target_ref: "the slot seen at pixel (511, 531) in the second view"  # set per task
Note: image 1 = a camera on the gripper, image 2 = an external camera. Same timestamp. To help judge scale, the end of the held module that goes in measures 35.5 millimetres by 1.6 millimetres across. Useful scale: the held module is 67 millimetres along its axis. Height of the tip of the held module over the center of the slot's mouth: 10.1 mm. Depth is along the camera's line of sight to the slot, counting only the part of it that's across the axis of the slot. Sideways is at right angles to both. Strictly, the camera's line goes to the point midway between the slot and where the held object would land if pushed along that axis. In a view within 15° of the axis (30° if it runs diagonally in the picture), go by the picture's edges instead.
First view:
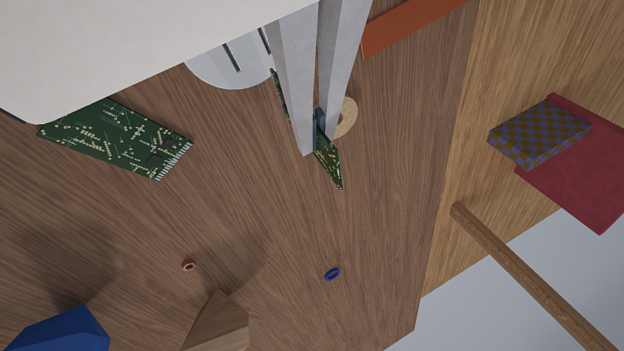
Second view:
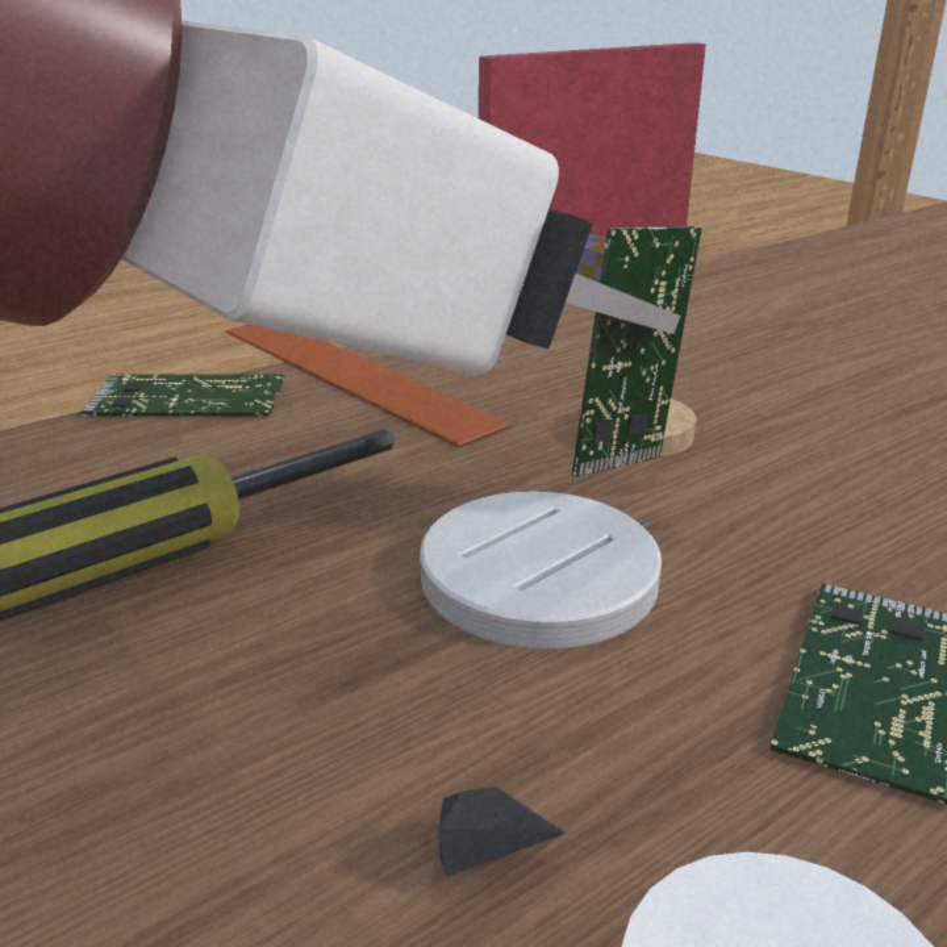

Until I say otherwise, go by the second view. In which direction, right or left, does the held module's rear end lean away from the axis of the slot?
Right
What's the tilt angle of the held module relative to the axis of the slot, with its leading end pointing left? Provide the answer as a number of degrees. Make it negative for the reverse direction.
5
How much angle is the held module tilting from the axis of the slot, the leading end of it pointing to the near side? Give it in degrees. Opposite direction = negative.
6
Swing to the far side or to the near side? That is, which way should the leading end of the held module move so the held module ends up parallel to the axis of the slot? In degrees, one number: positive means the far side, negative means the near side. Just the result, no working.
6
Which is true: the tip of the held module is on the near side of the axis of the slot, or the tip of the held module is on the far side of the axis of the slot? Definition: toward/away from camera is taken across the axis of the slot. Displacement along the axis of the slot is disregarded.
Far side
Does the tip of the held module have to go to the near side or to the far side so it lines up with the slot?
Near side
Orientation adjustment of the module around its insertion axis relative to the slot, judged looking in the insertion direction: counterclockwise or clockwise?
counterclockwise
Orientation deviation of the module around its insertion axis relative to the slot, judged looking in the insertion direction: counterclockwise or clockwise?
clockwise
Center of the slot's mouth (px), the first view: (257, 24)
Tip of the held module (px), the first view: (278, 92)
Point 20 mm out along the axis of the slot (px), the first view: (272, 38)
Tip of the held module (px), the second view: (617, 466)
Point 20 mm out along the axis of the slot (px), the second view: (513, 466)
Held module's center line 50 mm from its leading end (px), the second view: (646, 292)
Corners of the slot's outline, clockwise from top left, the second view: (460, 553), (553, 507), (559, 510), (465, 557)
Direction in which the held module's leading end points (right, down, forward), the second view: [-0.10, 0.92, 0.37]
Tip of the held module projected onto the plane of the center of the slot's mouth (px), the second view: (614, 497)
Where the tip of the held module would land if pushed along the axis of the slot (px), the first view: (271, 84)
